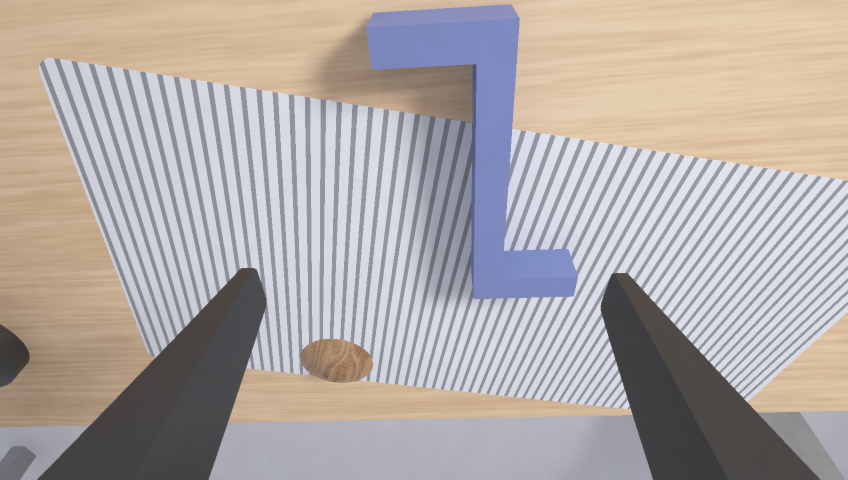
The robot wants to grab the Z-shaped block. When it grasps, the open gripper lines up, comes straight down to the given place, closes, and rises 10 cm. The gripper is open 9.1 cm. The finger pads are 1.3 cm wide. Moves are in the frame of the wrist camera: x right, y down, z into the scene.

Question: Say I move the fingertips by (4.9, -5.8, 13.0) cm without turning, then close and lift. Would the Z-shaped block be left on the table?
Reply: No

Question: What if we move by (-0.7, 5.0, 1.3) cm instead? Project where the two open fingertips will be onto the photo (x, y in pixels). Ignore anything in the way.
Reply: (256, 447) and (564, 454)

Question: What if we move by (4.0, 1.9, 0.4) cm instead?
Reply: (412, 351) and (746, 357)
